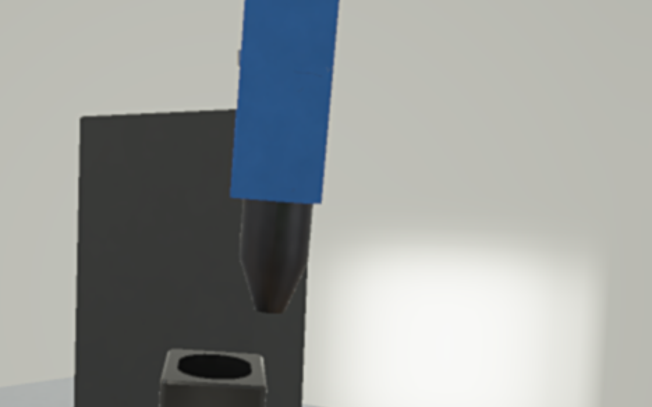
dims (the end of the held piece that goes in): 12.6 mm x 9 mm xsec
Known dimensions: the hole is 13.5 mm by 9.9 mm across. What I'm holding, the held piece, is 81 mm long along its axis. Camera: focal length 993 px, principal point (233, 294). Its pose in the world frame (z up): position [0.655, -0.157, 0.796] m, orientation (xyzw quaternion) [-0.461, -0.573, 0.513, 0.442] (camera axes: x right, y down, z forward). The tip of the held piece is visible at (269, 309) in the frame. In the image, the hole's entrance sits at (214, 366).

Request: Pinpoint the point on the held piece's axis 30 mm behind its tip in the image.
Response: (288, 77)
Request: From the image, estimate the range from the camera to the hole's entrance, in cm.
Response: 13.3 cm
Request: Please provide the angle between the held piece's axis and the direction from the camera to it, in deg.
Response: 79°
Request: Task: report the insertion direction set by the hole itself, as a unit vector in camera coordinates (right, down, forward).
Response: [-0.07, 0.98, 0.18]
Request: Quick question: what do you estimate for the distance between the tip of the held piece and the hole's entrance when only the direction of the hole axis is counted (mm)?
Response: 8 mm
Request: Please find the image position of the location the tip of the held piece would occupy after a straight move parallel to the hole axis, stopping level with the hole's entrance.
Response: (265, 369)
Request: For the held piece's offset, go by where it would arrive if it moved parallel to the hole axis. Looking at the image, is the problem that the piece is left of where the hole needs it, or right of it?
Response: It's right of it.
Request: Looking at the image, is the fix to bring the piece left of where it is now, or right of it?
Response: The fix is to bring it left.
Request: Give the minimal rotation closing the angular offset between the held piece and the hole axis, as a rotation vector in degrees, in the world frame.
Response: [0, 0, 0]
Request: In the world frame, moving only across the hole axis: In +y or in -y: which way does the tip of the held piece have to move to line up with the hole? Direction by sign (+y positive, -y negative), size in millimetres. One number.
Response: -7
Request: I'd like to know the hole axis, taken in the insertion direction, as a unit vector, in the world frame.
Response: [-0.09, -0.05, -0.99]
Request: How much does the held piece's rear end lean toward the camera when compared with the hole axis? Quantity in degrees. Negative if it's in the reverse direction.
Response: 0
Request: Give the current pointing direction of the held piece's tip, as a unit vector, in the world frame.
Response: [-0.09, -0.06, -0.99]
